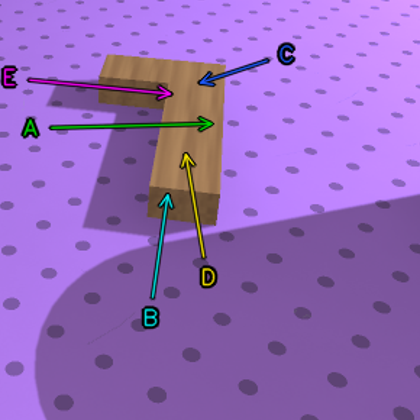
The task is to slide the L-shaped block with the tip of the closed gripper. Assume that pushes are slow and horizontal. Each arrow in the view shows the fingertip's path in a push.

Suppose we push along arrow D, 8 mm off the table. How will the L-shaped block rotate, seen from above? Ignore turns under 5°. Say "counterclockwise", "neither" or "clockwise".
neither
